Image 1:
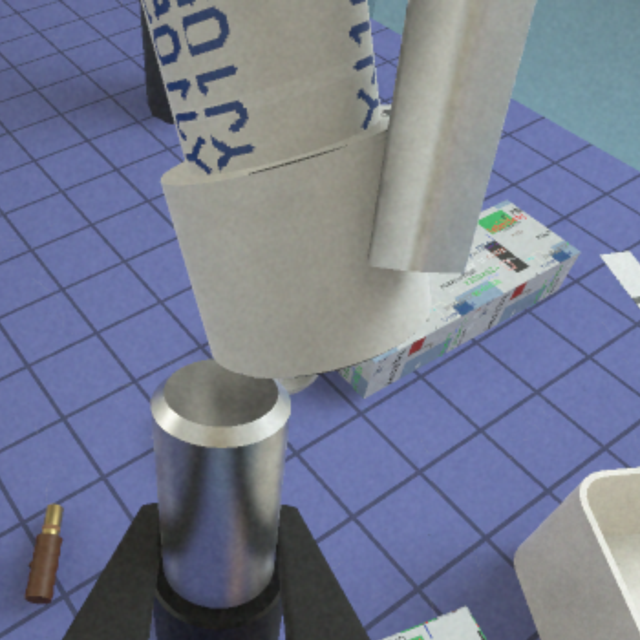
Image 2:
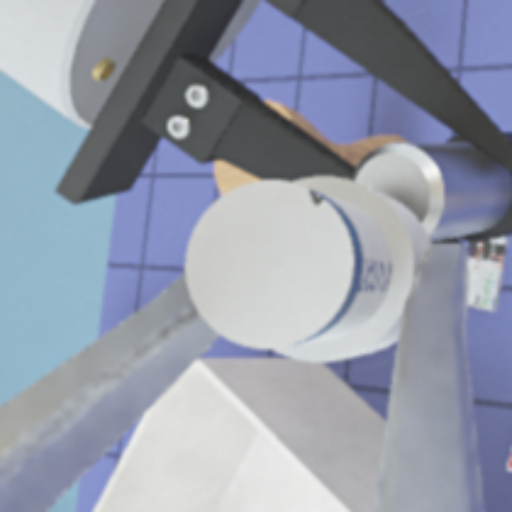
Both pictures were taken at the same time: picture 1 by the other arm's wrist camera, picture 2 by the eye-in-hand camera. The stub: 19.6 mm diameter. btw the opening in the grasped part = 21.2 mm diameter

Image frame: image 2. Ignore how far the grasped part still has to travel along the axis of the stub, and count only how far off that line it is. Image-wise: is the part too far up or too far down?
Too far down
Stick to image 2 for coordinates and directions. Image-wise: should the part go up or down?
Up
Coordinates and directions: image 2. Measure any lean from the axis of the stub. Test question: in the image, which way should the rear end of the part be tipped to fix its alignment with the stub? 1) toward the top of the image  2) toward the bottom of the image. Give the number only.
2
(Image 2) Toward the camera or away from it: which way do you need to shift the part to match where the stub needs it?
Toward
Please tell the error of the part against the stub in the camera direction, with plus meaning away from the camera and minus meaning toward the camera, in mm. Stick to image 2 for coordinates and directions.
+5.8 mm
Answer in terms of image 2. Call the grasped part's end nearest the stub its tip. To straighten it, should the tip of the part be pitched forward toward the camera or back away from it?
The tip should be pitched forward toward the camera.
